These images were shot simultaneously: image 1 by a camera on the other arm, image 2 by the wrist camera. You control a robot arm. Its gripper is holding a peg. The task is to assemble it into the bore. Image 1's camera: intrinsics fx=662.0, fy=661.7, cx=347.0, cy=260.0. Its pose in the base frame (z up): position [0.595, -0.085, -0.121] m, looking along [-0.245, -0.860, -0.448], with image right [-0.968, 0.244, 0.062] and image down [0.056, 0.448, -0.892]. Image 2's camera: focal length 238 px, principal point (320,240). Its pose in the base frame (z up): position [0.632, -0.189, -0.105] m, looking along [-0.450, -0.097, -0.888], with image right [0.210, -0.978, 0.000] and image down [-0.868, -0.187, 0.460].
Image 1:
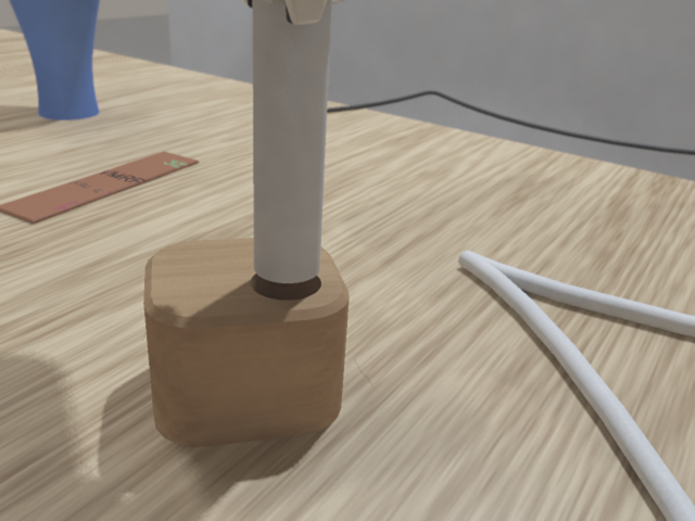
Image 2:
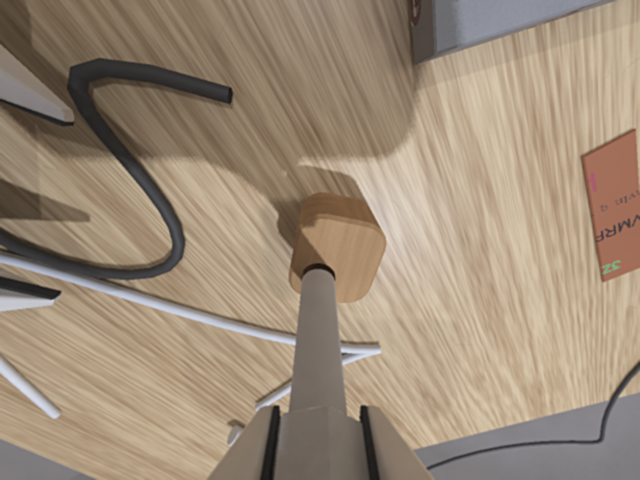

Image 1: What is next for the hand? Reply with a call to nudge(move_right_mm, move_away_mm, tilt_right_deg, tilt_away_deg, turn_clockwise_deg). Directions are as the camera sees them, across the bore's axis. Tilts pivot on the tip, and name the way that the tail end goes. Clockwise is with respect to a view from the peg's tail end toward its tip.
nudge(-0.1, 0.0, 0, 0, 0)
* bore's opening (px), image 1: (286,282)
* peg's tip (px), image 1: (287,267)
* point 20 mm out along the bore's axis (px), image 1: (288,189)
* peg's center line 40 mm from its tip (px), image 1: (291,61)
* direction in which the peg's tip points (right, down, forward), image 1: [-0.06, 0.89, 0.44]
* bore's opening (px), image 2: (318,277)
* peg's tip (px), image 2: (318,282)
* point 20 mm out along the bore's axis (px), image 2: (317,313)
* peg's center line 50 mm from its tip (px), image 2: (317,427)
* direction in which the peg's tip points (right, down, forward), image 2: [-0.01, -0.46, 0.89]
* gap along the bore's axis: 3.4 mm
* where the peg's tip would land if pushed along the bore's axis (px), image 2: (318,277)
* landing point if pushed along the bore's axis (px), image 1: (286,282)
